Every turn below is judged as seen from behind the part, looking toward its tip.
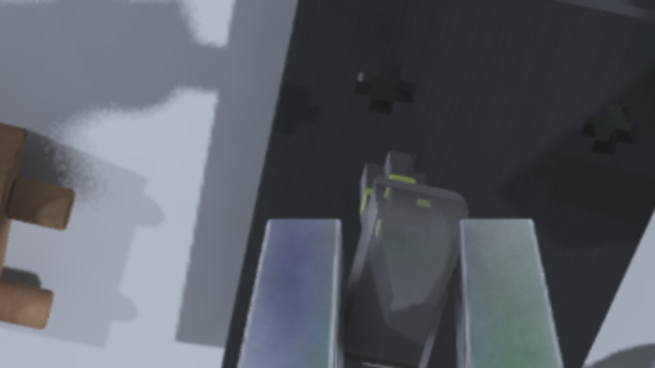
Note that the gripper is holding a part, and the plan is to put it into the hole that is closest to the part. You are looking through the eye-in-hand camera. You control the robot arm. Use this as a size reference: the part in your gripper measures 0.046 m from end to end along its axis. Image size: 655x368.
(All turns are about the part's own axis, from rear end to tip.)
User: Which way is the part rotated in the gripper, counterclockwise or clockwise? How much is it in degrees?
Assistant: 13.8° clockwise
